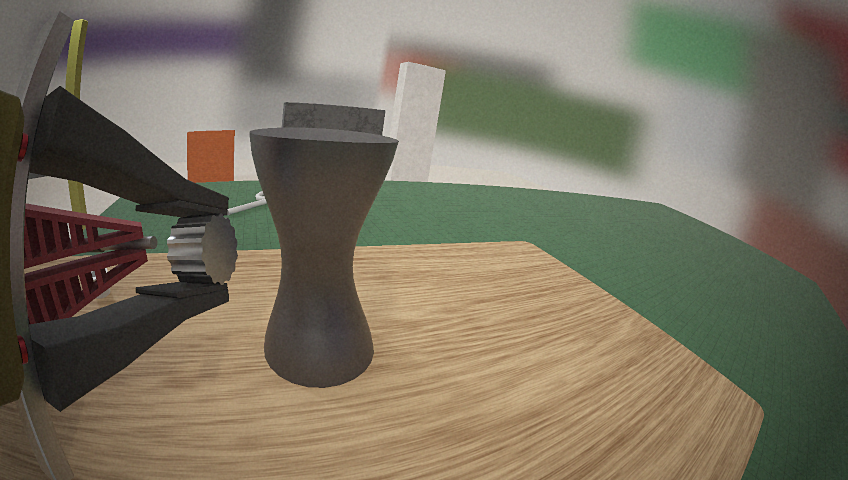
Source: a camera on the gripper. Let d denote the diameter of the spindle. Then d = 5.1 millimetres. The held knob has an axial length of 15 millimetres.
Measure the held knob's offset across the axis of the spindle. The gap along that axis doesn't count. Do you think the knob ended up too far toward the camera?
Yes
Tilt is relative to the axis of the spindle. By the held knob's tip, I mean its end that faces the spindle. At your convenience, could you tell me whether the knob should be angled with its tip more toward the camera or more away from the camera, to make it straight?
Toward
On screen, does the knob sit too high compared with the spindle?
No
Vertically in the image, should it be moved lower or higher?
Higher
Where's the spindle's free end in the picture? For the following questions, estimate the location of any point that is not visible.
(153, 242)
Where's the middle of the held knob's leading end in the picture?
(187, 249)
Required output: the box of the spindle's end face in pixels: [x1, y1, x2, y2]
[149, 236, 157, 248]
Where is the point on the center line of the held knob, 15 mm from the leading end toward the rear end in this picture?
(220, 249)
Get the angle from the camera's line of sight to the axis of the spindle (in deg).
47.9°
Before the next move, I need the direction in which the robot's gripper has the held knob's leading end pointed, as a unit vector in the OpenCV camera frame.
[-1.00, 0.02, -0.05]
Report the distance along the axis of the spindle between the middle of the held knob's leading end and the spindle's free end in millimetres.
21.9 mm
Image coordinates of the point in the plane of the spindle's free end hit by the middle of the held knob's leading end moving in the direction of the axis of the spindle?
(146, 250)
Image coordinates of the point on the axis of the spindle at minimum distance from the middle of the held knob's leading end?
(194, 241)
